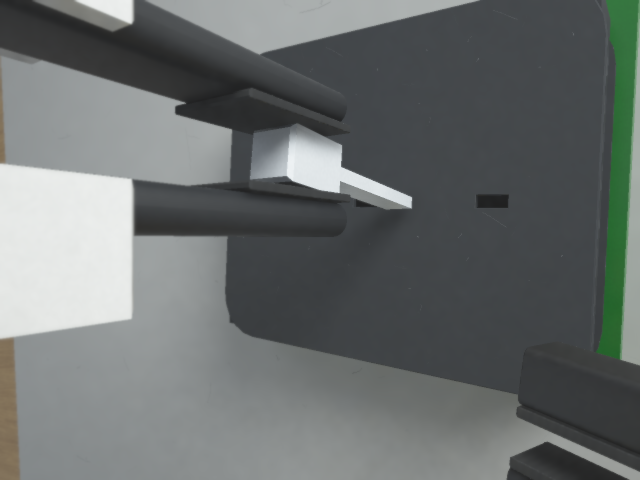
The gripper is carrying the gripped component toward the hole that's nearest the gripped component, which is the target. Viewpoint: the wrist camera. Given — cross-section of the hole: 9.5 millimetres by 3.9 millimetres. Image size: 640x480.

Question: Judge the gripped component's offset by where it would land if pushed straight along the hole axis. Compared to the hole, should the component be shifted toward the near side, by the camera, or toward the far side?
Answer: Toward the far side, 15 mm.
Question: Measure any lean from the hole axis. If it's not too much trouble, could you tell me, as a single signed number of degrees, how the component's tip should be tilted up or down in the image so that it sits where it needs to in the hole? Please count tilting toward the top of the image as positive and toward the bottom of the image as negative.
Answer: +5°
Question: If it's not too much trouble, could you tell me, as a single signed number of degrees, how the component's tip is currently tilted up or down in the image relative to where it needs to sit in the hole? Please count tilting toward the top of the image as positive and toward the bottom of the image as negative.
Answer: -5°
